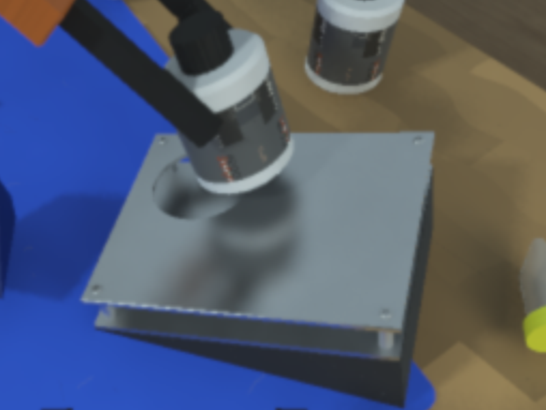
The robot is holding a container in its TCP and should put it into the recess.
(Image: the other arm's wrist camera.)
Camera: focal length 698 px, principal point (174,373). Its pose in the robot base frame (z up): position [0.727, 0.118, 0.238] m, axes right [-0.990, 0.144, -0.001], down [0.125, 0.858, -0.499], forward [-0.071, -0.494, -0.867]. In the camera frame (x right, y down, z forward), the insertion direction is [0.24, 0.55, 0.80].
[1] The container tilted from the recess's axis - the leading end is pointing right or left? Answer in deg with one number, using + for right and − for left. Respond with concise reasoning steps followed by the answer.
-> Leading end at (245,163)
50 mm back along its center line: (202,45)
If it were straight, that would be at (222,46)
The difference has a component of 19.1 px left
At about 2.98 px/mm, that's 19.1 / 2.98 = 6.4 mm
Its rear end leans asin(6.4 / 50) = 7° that way, so its leading end points right
Answer: +7

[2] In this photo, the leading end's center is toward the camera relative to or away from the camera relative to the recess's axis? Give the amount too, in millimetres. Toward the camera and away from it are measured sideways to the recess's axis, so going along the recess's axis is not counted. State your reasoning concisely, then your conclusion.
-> Leading end at (245,163), recess at (202,182)
Gap along the axis ≈ 9.5 mm
Pushed straight in, it lands at (249,181)
Its miss has a component of 11.6 px toward the camera
Scale that way ≈ 1.62 px/mm
Offset = 11.6 / 1.62 = 7.2 mm
Answer: toward, 7.2 mm

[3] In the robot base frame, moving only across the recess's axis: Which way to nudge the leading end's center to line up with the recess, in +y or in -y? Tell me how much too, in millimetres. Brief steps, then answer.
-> Move right ≈ -18.9 mm, along [-0.97, 0.01, 0.23]
Move away from the camera ≈ 7.2 mm, along [-0.03, -0.99, -0.10]
y: -18.9 × 0.01 + 7.2 × -0.99 = -7.3 mm
Answer: -y, 7.3 mm

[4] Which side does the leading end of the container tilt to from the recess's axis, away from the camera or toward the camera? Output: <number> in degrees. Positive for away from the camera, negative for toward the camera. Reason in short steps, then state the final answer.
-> If it were straight, the container would be seen about 51° from end-on
It's seen about 57° from end-on
Its rear end leans 57 - 51 = 6° away from the camera, so its leading end points toward the camera
Answer: -6

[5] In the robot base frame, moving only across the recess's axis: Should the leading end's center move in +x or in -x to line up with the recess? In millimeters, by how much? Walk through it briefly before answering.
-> Move right ≈ -18.9 mm, along [-0.97, 0.01, 0.23]
Move away from the camera ≈ 7.2 mm, along [-0.03, -0.99, -0.10]
x: -18.9 × -0.97 + 7.2 × -0.03 = 18.1 mm
Answer: +x, 18.1 mm

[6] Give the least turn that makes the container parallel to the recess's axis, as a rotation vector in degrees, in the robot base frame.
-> [-6, -7, 1]

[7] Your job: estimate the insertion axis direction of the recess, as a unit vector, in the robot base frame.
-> [-0.23, 0.11, -0.97]
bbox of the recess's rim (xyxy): [152, 147, 253, 219]
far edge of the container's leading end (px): (239,139)
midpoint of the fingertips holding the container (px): (226,95)
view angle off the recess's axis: 50°
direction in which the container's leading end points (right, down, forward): [0.37, 0.59, 0.72]
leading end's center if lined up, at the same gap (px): (197,164)
